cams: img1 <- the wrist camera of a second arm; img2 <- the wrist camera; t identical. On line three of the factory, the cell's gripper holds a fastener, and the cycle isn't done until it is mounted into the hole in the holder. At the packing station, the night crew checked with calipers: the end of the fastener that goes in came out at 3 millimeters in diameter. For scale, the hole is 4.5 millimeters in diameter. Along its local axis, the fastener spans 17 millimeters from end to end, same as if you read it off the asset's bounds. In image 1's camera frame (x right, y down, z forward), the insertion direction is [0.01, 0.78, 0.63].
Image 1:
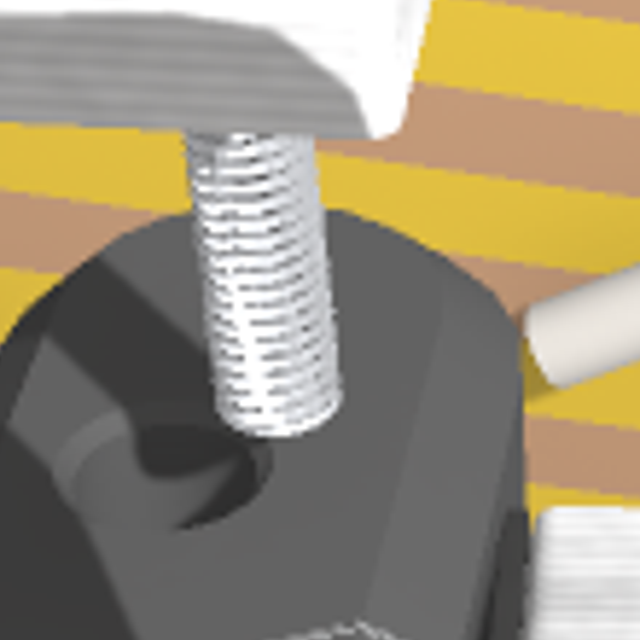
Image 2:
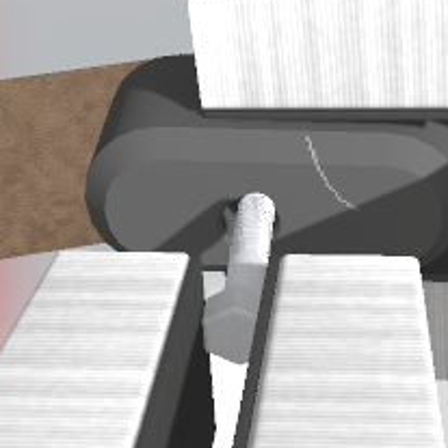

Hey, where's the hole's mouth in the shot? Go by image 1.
[163, 465]
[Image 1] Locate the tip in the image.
[279, 403]
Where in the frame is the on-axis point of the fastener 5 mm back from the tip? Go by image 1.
[258, 224]
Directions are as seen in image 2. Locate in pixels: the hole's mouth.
[248, 223]
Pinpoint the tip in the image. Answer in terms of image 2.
[256, 207]
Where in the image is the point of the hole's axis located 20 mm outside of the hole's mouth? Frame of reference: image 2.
[228, 370]
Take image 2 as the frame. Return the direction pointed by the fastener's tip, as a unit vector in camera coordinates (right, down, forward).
[0.02, -0.59, 0.81]
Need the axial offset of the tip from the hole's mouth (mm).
3
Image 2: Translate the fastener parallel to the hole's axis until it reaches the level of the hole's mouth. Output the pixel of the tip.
[259, 190]
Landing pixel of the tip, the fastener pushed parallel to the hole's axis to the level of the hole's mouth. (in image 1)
[287, 496]
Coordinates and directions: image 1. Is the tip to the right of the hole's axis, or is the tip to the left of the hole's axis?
Right
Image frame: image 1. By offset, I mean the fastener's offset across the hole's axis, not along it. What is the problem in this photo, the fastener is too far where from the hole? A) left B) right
B
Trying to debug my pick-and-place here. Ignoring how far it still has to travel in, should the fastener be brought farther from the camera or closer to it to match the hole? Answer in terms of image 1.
Farther
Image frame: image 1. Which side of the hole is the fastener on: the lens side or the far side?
the lens side
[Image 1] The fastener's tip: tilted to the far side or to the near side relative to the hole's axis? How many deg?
1° to the near side
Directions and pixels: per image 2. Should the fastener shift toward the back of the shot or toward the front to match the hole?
Toward the back
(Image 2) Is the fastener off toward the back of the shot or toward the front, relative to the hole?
Toward the front
